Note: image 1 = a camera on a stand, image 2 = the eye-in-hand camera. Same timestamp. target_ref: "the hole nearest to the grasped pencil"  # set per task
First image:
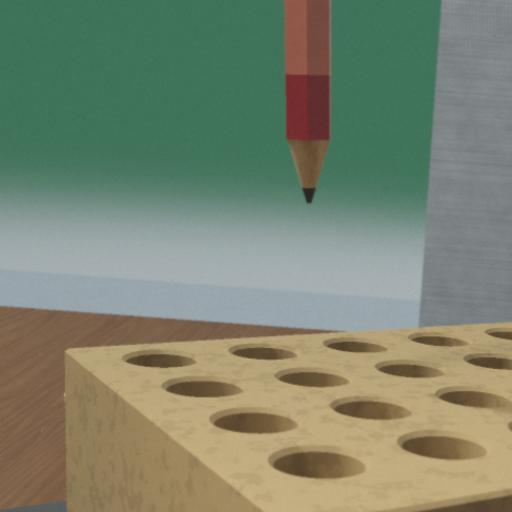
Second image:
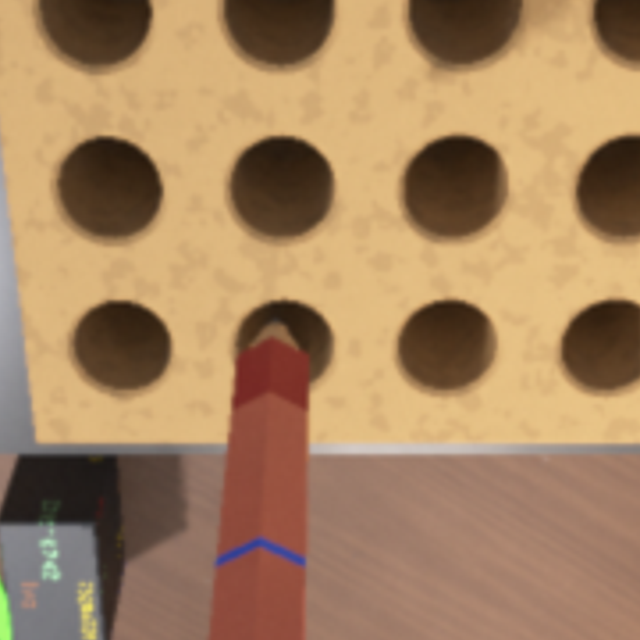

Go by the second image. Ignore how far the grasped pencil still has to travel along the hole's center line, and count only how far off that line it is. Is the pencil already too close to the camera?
No

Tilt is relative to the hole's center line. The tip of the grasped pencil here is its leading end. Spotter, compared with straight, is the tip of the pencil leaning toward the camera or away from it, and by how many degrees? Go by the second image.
Toward the camera, 3°

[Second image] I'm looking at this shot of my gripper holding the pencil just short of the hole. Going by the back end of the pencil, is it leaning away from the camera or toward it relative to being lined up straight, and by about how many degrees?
Away from the camera, 3°

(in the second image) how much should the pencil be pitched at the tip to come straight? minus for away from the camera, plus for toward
-3°
